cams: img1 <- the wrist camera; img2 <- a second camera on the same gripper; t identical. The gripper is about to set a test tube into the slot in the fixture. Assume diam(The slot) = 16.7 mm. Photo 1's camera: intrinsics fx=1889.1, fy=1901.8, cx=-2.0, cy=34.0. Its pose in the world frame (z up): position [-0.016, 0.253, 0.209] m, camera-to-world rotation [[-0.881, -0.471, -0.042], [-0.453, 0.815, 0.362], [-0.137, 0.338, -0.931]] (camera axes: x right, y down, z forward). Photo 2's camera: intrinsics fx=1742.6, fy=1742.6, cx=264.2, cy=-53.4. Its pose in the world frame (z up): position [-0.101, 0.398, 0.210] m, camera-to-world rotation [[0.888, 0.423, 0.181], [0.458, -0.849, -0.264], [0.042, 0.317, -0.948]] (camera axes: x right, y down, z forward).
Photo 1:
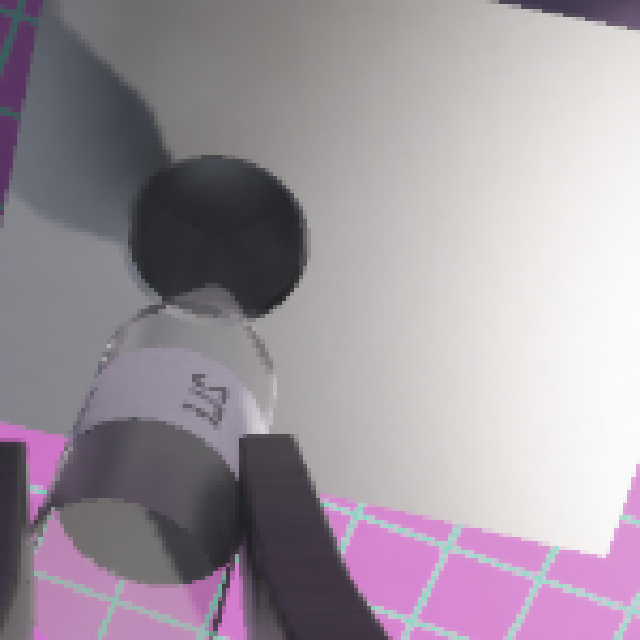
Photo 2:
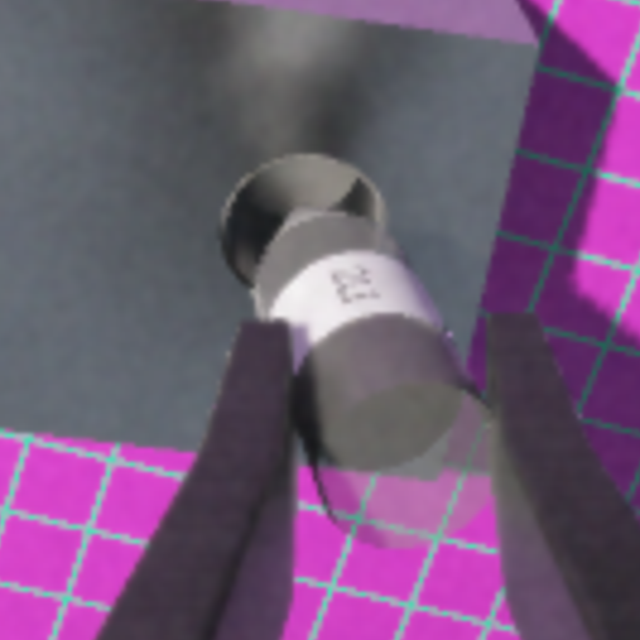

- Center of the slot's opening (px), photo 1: (214, 242)
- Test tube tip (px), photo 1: (214, 303)
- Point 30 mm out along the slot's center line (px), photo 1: (203, 406)
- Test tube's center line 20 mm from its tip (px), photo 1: (176, 417)
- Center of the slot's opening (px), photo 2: (304, 231)
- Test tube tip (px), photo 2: (304, 222)
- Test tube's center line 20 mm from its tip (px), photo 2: (346, 318)
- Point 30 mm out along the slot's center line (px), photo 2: (325, 388)
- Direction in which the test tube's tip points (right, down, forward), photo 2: [-0.17, -0.30, 0.94]
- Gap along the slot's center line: 5.2 mm
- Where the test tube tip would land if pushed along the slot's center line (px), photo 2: (301, 199)
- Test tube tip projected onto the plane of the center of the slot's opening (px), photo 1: (216, 278)
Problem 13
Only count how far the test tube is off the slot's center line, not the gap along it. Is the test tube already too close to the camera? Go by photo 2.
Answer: Yes
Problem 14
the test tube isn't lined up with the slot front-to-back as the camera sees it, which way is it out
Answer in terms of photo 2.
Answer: forward, toward the camera
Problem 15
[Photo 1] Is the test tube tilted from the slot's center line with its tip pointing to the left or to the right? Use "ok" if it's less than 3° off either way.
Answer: Right
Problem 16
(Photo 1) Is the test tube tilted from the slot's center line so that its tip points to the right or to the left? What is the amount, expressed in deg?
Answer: 7° right
